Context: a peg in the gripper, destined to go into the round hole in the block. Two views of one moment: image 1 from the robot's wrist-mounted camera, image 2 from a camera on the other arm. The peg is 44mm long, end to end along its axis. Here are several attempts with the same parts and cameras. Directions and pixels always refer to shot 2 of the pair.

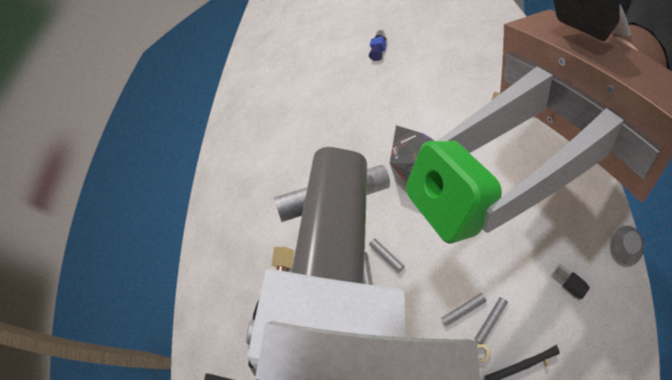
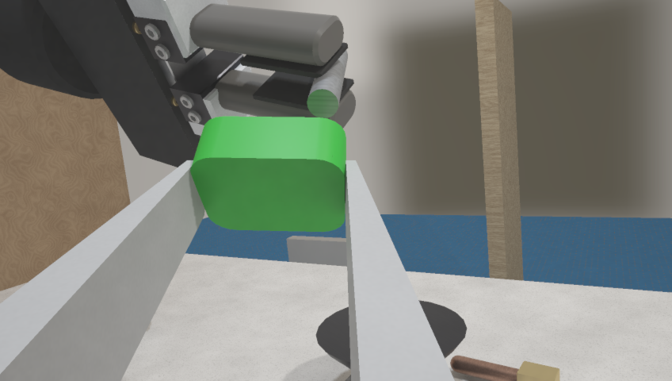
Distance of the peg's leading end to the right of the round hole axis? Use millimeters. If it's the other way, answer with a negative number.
8.1

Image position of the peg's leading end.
(322, 103)

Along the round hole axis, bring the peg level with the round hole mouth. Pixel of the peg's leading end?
(318, 150)

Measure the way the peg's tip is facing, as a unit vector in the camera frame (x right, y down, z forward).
[-0.09, 0.58, -0.81]

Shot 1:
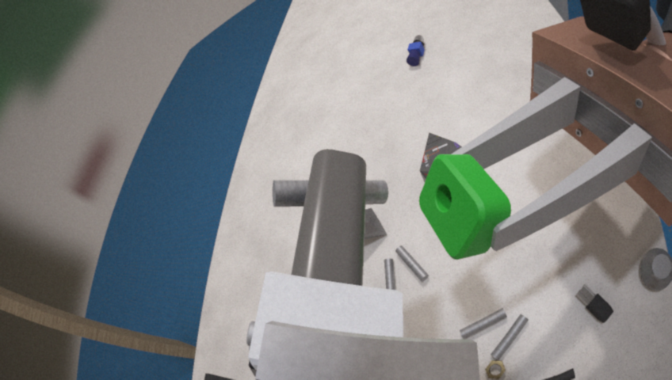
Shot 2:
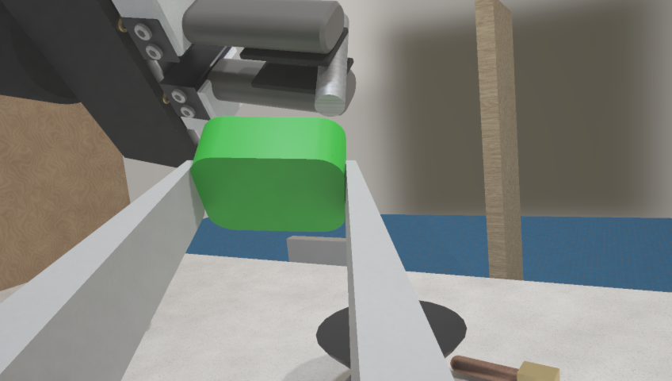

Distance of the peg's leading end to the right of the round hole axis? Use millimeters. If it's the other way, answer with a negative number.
10.5

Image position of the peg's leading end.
(329, 105)

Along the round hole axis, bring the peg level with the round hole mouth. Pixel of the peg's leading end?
(325, 158)

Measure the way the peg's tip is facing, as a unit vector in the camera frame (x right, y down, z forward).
[-0.05, 0.82, -0.57]

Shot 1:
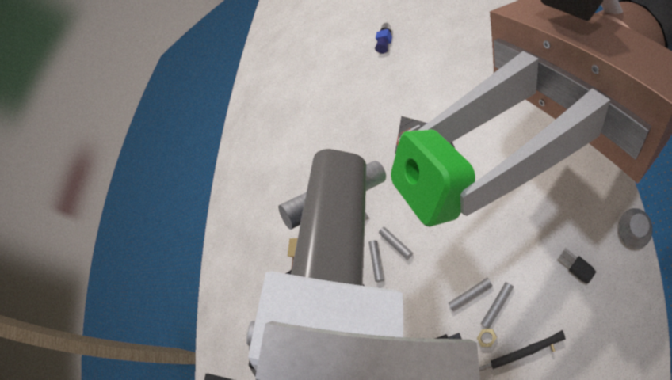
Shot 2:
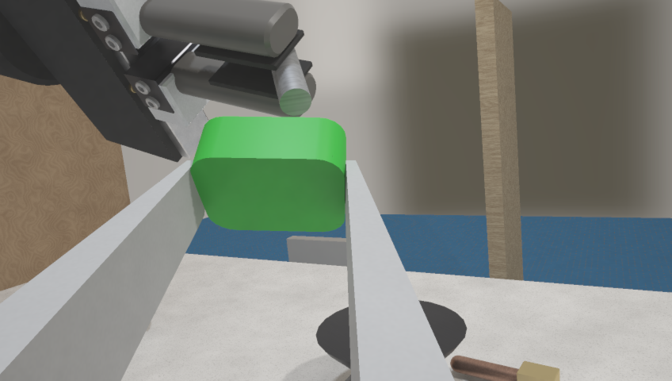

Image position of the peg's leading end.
(295, 102)

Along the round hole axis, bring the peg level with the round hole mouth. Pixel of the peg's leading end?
(289, 143)

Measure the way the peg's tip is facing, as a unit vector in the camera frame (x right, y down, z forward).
[0.22, 0.69, -0.69]

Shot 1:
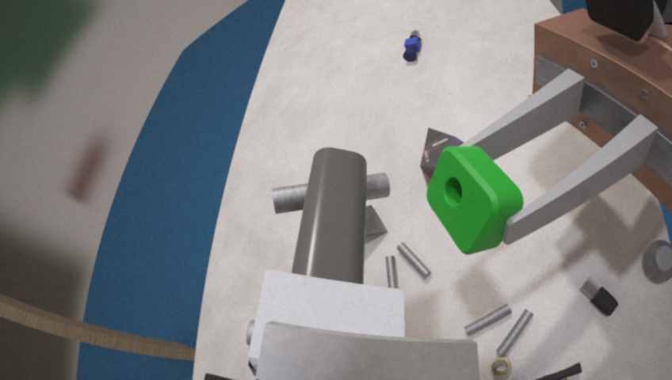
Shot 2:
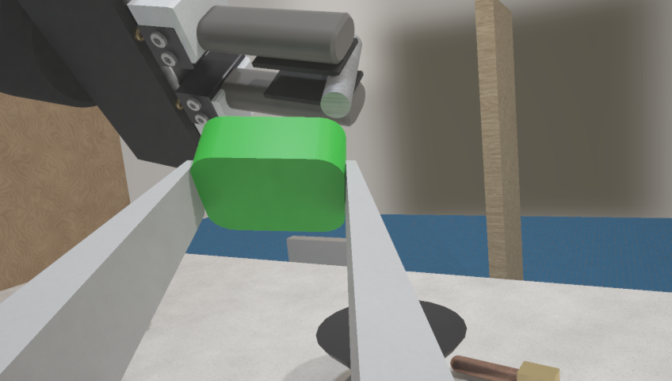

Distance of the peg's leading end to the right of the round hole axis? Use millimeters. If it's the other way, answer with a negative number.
12.3

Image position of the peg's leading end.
(335, 105)

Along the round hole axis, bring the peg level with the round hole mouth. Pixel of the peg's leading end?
(332, 160)

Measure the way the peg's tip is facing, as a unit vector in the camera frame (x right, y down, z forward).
[-0.12, 0.67, -0.73]

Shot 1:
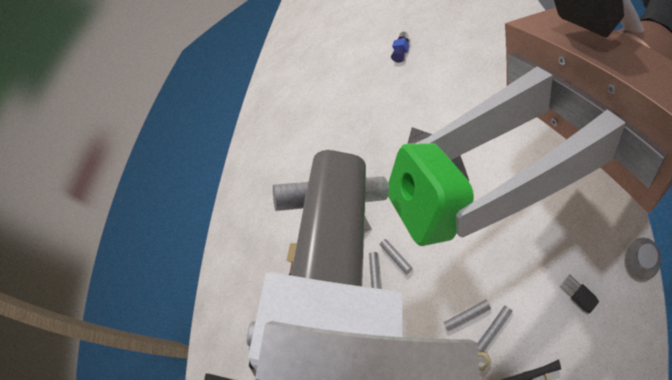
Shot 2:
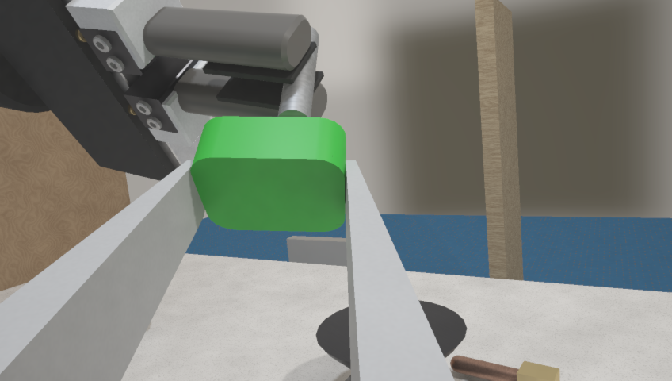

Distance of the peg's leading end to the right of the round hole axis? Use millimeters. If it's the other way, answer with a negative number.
0.0

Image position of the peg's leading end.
(293, 122)

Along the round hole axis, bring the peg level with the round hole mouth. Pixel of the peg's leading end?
(289, 149)

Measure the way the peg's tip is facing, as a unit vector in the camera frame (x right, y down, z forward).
[-0.04, 0.78, -0.62]
